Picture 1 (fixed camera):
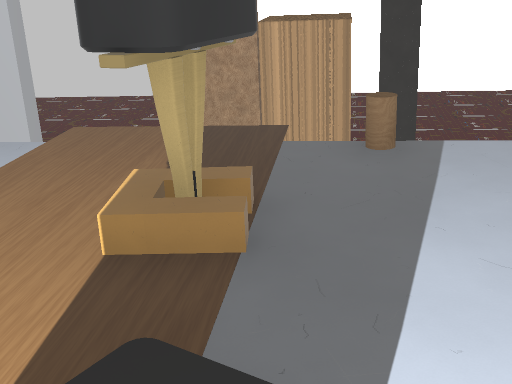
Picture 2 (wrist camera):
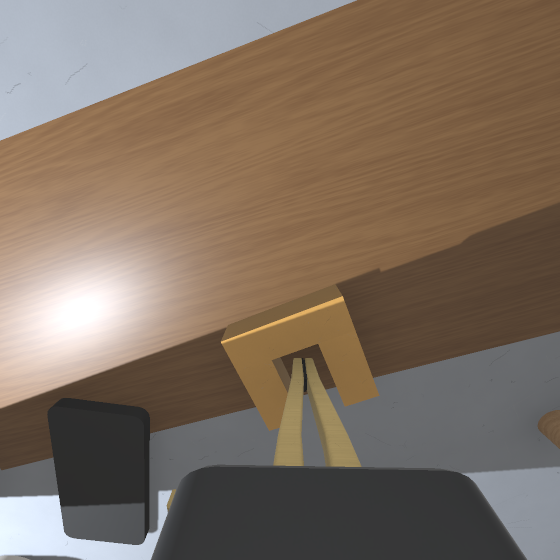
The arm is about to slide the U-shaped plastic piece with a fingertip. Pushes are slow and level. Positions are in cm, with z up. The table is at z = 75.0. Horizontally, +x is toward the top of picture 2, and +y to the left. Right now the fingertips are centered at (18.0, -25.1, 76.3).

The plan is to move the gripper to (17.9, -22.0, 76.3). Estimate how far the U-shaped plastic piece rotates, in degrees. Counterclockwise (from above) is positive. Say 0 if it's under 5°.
-14

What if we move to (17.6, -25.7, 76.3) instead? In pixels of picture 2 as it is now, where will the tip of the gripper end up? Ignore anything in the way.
(311, 369)

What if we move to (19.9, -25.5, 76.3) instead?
(309, 339)

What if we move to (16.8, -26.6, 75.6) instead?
(323, 372)

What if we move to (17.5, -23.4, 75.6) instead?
(278, 364)
